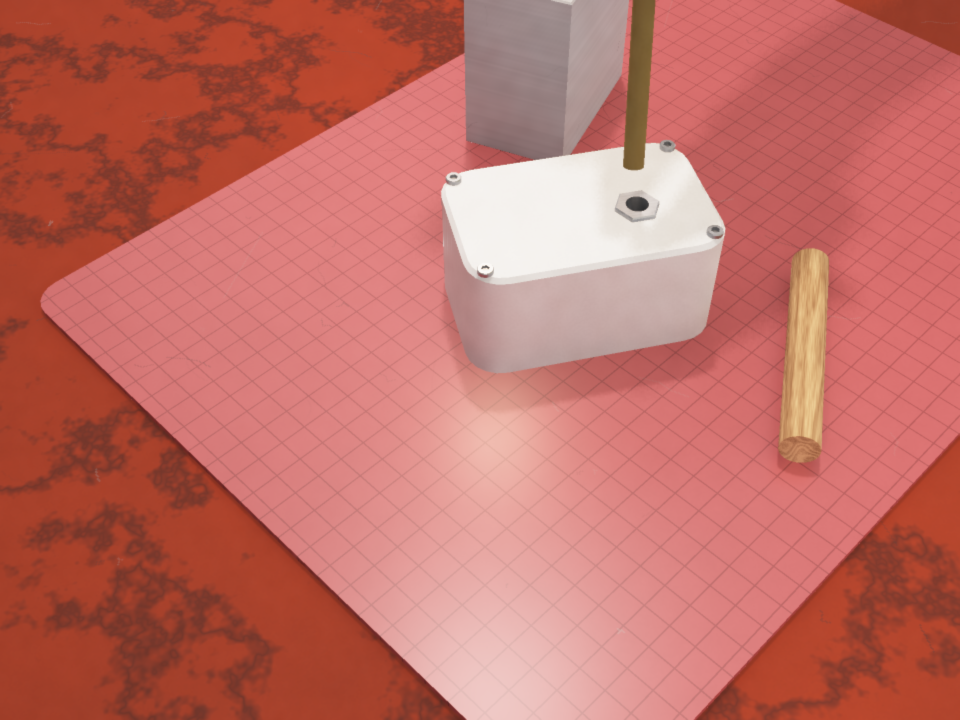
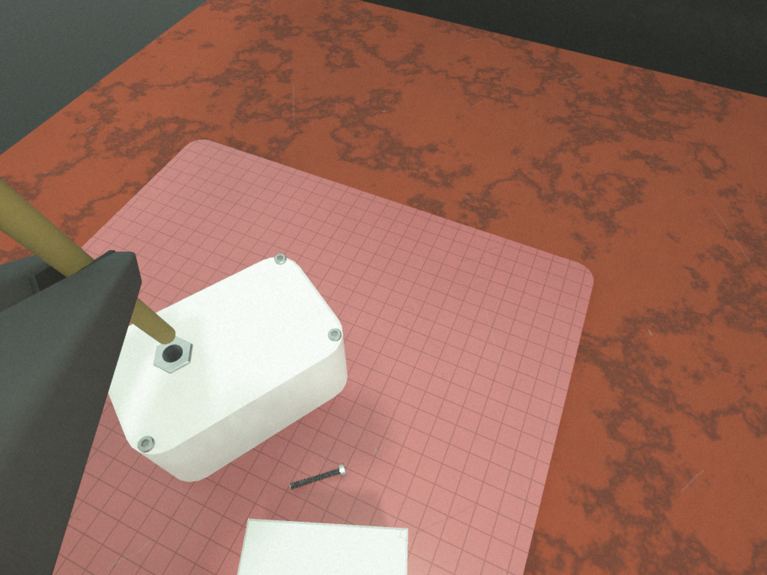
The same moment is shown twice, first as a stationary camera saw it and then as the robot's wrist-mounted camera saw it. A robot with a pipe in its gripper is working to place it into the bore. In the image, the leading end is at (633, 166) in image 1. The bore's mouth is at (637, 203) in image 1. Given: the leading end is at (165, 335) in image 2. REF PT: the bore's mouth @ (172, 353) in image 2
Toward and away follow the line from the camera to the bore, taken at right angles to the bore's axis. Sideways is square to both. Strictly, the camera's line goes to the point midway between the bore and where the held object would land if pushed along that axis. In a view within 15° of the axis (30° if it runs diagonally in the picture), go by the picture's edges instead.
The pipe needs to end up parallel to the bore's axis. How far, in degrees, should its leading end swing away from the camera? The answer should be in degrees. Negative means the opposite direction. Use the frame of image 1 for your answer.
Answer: 16
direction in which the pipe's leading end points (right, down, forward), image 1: [0.01, 0.85, 0.53]
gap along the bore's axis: 14.6 mm
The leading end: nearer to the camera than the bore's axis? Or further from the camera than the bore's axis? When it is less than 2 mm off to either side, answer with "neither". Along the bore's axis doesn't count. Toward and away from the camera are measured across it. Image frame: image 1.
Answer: neither
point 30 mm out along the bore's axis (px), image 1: (646, 128)
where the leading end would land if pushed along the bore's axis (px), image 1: (629, 201)
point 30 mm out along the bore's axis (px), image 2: (140, 312)
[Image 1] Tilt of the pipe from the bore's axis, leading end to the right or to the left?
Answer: right
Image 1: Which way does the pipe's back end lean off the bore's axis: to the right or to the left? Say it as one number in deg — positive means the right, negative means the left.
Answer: -3
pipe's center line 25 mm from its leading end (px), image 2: (140, 315)
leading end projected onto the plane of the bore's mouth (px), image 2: (179, 353)
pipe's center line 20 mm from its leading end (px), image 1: (637, 105)
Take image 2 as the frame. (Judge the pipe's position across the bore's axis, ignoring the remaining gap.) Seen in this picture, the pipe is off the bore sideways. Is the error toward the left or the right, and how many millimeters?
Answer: Toward the right, 2.0 mm
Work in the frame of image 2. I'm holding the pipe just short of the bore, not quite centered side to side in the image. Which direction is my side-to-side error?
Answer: Rightward.
